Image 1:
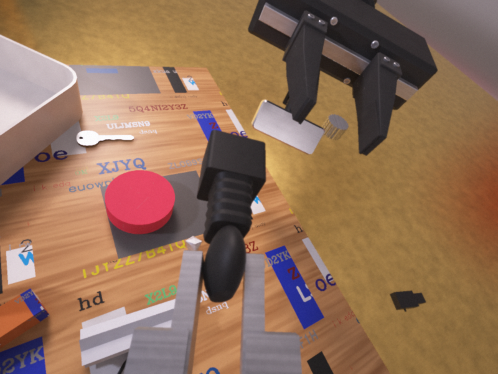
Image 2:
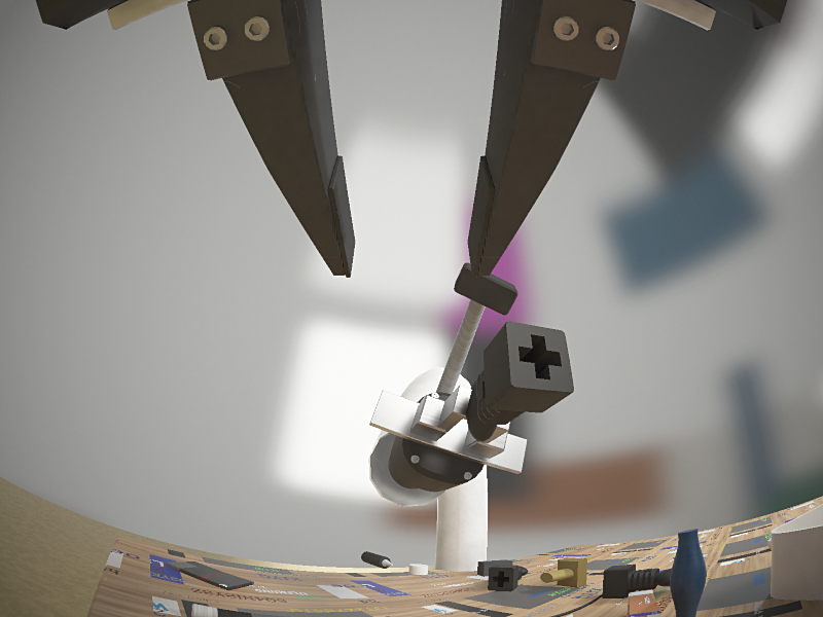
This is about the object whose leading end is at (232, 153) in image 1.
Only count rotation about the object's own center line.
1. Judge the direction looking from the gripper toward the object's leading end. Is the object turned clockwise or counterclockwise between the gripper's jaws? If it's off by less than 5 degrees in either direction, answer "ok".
clockwise
